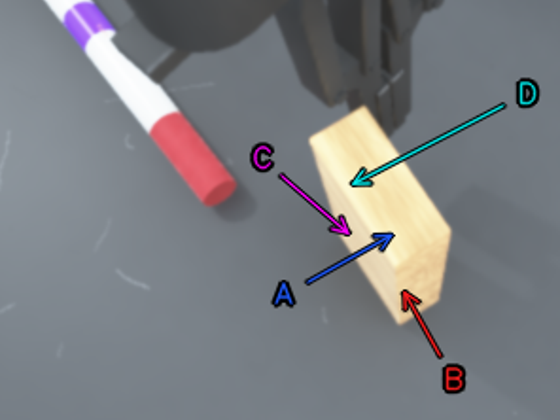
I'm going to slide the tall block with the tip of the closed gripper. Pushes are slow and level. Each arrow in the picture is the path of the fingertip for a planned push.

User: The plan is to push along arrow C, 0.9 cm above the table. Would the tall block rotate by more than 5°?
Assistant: No.
